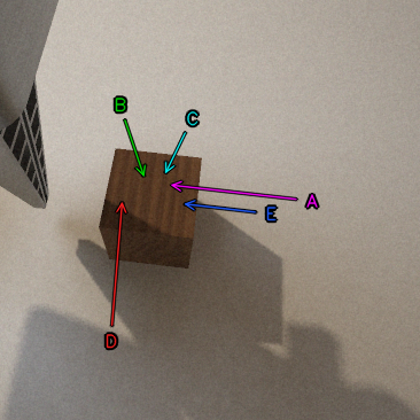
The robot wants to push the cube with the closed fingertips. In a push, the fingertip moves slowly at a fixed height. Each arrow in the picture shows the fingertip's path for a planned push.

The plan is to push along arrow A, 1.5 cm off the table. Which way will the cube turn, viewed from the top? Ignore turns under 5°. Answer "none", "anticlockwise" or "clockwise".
anticlockwise
